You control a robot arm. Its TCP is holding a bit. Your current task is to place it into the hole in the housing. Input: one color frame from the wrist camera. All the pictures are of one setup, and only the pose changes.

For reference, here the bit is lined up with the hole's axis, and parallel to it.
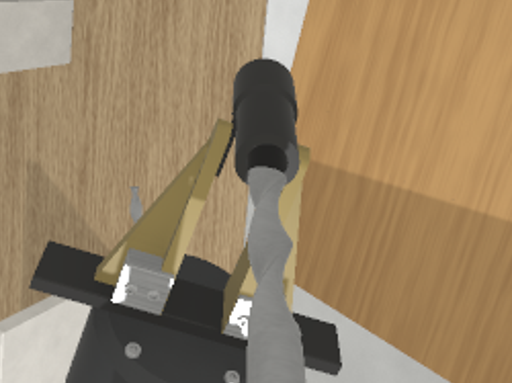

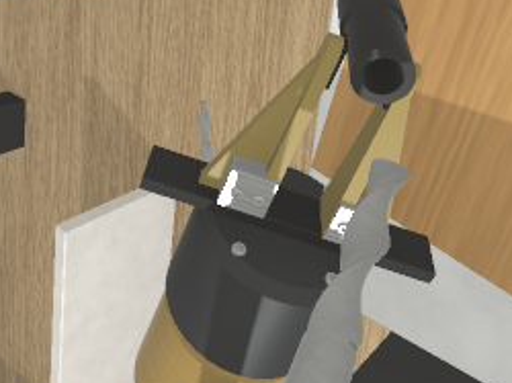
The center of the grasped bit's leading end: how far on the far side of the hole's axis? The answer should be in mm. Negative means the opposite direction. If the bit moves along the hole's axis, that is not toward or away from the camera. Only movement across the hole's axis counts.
15
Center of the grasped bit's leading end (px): [391, 168]
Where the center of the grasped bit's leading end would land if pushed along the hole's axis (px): [382, 119]

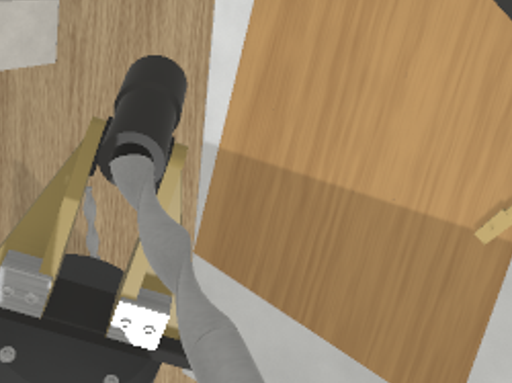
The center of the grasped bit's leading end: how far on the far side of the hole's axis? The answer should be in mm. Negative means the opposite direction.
-6
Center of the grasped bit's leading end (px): [129, 162]
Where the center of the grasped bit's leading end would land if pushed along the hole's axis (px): [135, 144]

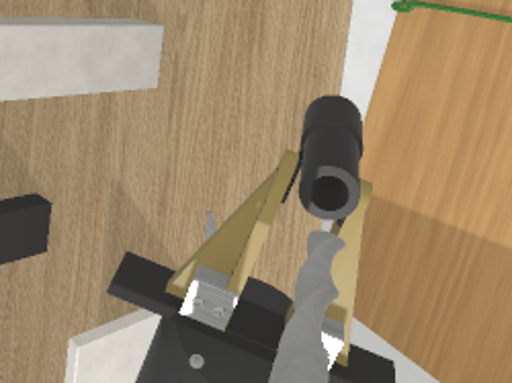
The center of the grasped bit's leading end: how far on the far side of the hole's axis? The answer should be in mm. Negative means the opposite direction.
4
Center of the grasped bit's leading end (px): [326, 240]
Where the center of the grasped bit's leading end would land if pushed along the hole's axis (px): [328, 205]
